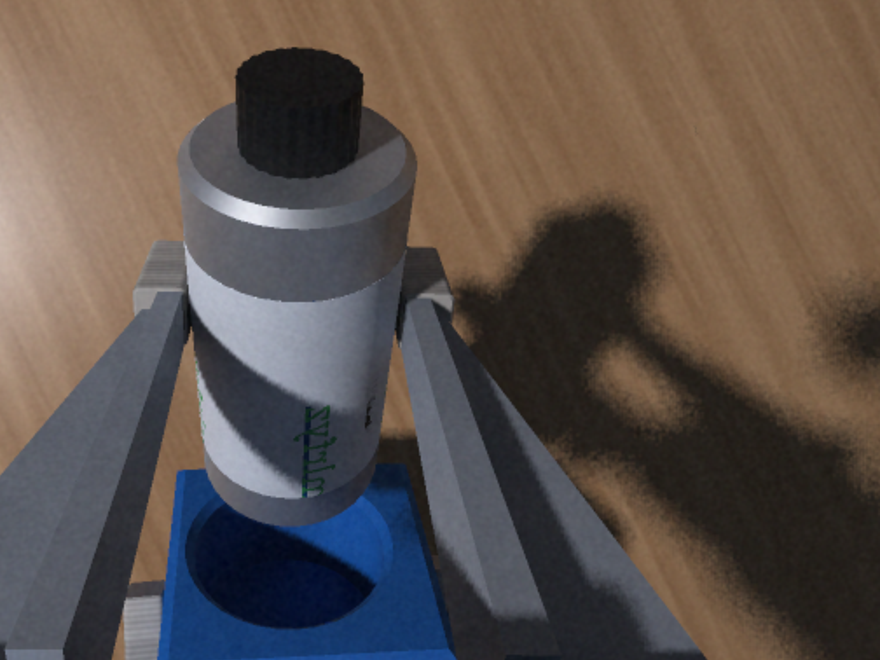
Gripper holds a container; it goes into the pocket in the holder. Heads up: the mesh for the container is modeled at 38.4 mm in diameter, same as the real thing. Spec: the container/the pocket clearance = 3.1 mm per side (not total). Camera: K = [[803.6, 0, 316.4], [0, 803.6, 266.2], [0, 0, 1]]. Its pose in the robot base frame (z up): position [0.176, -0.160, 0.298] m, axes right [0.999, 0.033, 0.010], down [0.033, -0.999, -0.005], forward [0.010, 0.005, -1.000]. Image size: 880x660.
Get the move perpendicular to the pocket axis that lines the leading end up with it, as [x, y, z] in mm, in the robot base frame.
[0.3, -1.1, 2.3]
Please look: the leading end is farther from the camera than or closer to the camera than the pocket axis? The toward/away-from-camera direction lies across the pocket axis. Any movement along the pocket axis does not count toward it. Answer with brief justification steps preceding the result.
Leading end at [290, 454], pocket at [289, 542]
Gap along the axis ≈ 23.6 mm
Pushed straight in, it lands at [288, 534]
Its miss has a component of 8.2 px farther from the camera
Scale that way ≈ 3.14 px/mm
Offset = 8.2 / 3.14 = 2.6 mm
Answer: farther
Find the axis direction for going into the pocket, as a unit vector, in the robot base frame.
[0.00, -0.90, -0.44]
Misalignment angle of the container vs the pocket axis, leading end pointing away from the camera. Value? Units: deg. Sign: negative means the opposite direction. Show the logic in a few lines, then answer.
If it were straight, the container would be seen about 51° from end-on
It's seen about 36° from end-on
Its tail end leans 51 - 36 = 15° closer to the camera, so its leading end points farther from the camera
Answer: 15
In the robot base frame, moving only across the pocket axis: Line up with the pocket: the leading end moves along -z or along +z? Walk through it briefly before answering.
Move right ≈ 0.3 mm, along [1.00, 0.01, -0.02]
Move farther from the camera ≈ -2.6 mm, along [-0.02, 0.44, -0.90]
z: 0.3 × -0.02 + -2.6 × -0.9 = 2.3 mm
Answer: +z
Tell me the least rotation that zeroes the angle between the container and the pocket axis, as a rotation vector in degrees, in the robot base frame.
[-15, 0, 0]
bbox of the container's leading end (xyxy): [214, 396, 366, 522]
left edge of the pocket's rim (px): [194, 540]
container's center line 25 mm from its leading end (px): [292, 380]
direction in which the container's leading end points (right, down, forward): [-0.04, 0.76, 0.65]
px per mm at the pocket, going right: 4.3
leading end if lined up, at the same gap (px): [291, 462]
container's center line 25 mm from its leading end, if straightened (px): [292, 360]
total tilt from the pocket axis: 15°
